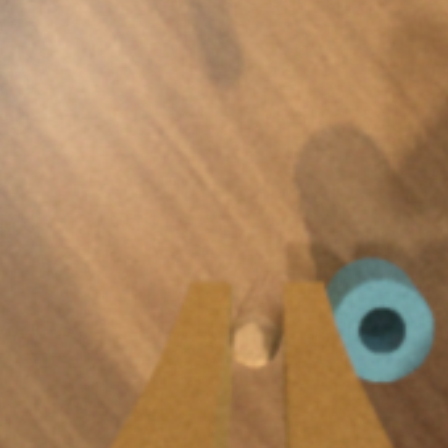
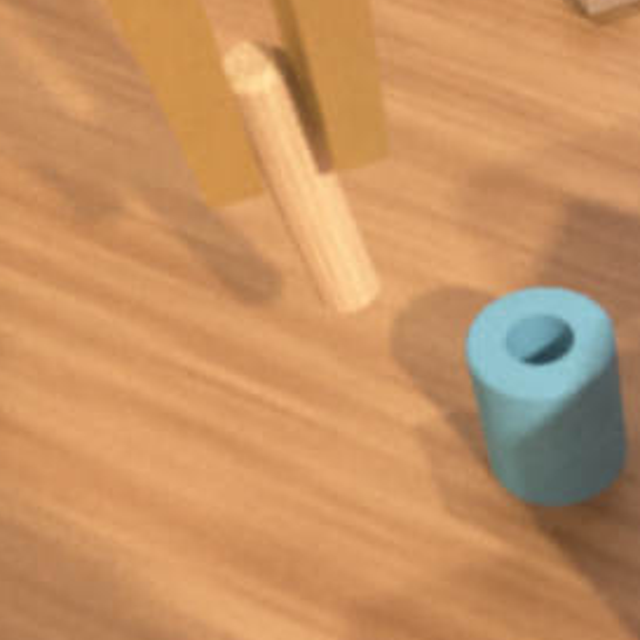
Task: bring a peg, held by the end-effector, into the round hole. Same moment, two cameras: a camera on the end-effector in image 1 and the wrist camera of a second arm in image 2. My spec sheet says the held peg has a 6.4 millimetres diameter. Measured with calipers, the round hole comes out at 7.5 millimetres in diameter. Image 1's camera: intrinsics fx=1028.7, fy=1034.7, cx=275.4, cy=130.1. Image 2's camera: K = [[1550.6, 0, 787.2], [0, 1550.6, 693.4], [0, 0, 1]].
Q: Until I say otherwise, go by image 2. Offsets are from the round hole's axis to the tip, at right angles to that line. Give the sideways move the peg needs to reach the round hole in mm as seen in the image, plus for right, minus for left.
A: +18.1 mm
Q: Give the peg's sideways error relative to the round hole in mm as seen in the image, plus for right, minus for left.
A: -18.1 mm
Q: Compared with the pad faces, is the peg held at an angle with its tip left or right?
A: Right
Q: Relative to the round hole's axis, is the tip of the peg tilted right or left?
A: Right
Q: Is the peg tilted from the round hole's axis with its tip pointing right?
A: Yes
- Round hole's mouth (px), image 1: (382, 330)
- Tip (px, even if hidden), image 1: (272, 289)
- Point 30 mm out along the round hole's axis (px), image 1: (408, 387)
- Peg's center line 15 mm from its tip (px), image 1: (263, 313)
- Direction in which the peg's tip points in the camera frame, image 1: [0.08, -0.06, 1.00]
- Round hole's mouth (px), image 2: (539, 339)
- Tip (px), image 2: (351, 294)
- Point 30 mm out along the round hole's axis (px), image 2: (500, 107)
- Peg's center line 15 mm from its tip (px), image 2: (304, 185)
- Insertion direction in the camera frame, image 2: [-0.02, 0.51, 0.86]
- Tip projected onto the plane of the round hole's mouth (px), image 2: (365, 339)
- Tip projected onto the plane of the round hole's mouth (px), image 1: (272, 281)
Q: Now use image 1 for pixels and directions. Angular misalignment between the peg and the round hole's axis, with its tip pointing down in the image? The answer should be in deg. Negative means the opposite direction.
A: -1
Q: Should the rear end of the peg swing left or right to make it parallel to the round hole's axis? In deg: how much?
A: 5 degrees right
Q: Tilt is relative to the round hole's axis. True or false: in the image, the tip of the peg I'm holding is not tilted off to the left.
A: True
